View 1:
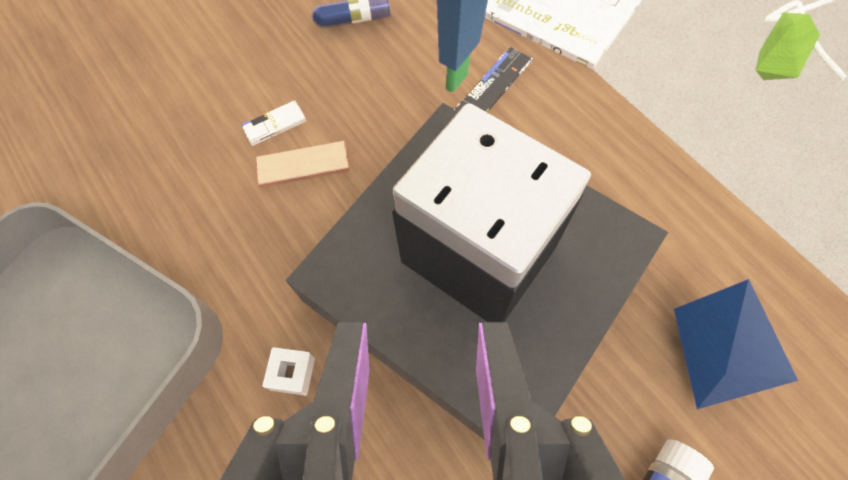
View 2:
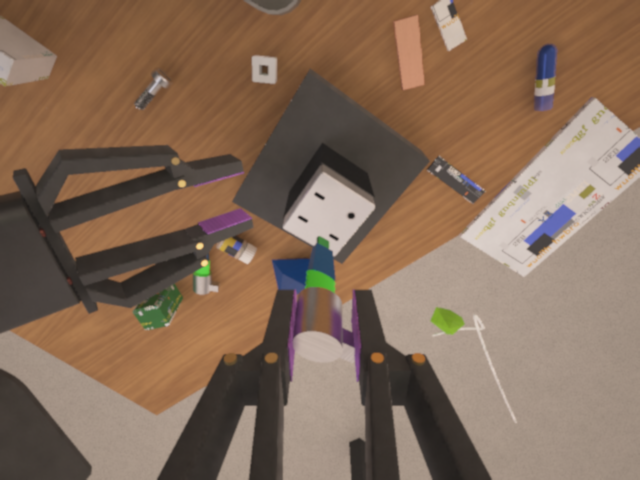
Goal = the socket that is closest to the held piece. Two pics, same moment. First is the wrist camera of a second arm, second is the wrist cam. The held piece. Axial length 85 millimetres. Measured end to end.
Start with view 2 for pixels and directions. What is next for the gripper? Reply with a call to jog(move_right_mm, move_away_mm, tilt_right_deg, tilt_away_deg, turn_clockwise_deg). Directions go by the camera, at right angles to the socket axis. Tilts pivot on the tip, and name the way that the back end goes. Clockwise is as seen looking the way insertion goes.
jog(-3.1, -3.5, 1, -2, 2)

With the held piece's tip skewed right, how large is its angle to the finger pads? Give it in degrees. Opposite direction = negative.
1

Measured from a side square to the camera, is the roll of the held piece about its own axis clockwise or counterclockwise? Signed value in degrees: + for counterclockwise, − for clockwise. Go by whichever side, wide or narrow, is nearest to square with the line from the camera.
-29

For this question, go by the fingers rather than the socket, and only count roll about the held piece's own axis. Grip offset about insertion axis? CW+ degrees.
+32°

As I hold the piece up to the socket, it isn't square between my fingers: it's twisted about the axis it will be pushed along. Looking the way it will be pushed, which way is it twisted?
Clockwise
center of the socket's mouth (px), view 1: x=442, y=195
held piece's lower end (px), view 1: x=456, y=81
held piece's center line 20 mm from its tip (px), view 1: x=461, y=25
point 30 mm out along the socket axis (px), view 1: x=443, y=150
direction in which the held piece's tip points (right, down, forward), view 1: [0.00, 0.38, 0.93]
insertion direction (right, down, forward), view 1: [0.03, 0.40, 0.92]
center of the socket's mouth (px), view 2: x=319, y=196
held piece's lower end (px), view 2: x=323, y=239
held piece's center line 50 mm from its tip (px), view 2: x=320, y=292
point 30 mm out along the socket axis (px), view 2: x=318, y=213
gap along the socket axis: 59.4 mm
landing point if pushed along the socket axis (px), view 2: x=323, y=200
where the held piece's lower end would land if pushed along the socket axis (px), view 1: x=452, y=188

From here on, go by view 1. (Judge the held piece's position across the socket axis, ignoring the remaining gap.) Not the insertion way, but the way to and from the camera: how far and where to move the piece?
3.0 mm closer to the camera

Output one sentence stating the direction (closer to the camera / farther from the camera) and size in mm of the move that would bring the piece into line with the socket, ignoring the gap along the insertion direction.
Move it 3.0 mm closer to the camera.

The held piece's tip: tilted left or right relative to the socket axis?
left
